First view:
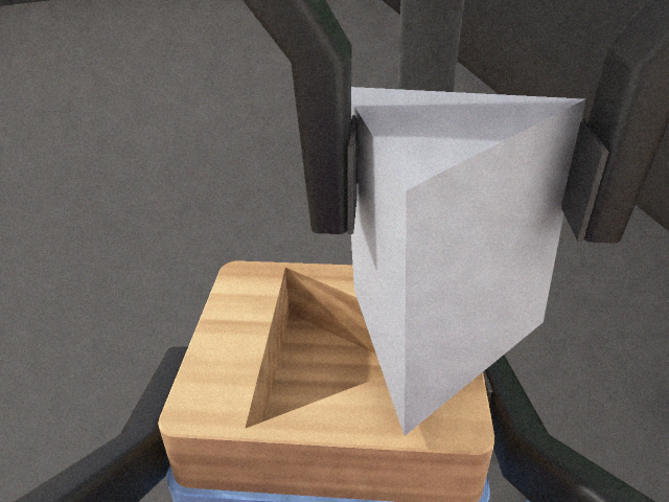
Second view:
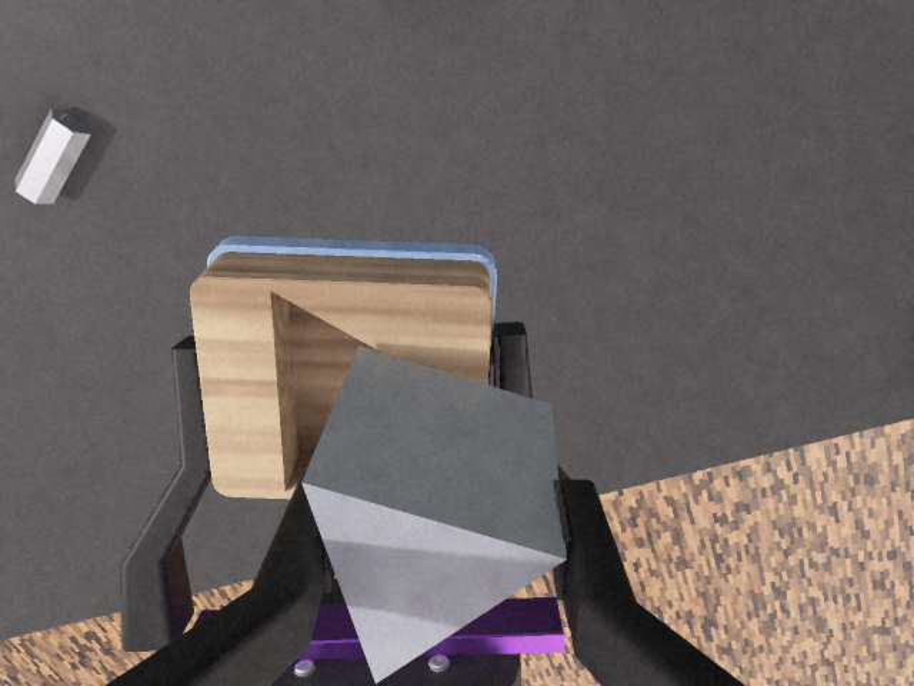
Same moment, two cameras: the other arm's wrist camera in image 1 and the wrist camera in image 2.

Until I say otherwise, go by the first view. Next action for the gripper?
Tilt the grasped peg's back end 3 degrees right, pivoting on its leading end. Turn it 15 degrees clockwise, as seen from its back end. Move the grasped peg 21 mm left and 3 mm away from the camera. Then push it straight in.
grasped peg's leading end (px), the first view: [432, 342]
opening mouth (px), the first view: [333, 337]
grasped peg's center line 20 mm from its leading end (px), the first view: [436, 265]
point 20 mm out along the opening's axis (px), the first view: [332, 265]
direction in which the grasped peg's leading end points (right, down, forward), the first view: [0.07, 0.82, 0.57]
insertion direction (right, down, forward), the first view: [0.01, 0.82, 0.57]
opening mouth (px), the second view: [344, 399]
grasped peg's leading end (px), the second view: [439, 423]
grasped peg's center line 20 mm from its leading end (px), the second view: [431, 475]
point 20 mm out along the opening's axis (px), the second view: [329, 449]
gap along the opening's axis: 3 mm
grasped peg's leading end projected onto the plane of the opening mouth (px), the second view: [440, 415]
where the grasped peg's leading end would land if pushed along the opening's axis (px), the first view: [431, 352]
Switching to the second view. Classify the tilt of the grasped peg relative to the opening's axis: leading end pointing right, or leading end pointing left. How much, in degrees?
3 degrees right
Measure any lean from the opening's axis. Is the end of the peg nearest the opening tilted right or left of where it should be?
right
